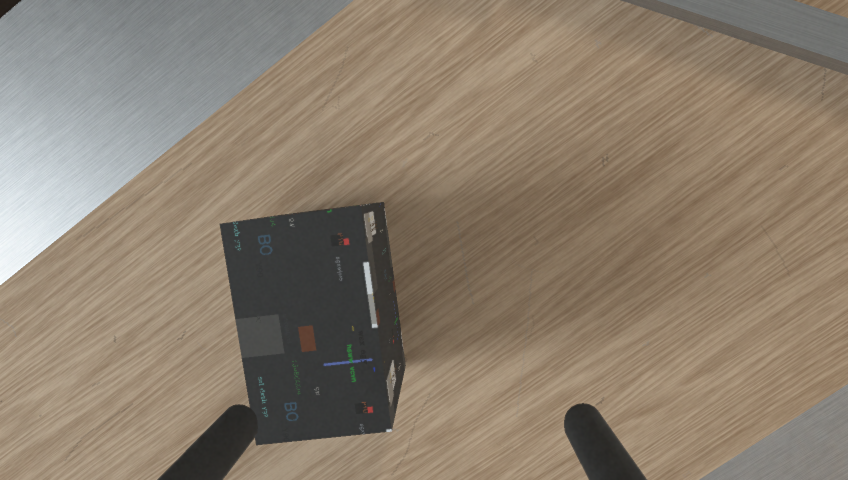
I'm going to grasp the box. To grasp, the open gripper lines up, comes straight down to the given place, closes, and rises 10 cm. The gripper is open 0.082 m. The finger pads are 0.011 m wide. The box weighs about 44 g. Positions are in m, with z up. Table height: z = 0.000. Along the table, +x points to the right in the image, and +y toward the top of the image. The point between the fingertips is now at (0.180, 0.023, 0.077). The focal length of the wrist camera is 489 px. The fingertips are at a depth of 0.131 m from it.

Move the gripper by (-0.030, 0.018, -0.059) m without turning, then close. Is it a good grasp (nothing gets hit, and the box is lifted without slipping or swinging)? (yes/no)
yes

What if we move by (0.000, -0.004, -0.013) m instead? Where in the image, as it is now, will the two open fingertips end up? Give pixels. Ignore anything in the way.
(276, 416) and (551, 415)

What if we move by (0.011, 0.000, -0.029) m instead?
(325, 382) and (576, 381)

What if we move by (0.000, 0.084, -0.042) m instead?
(296, 129) and (539, 123)
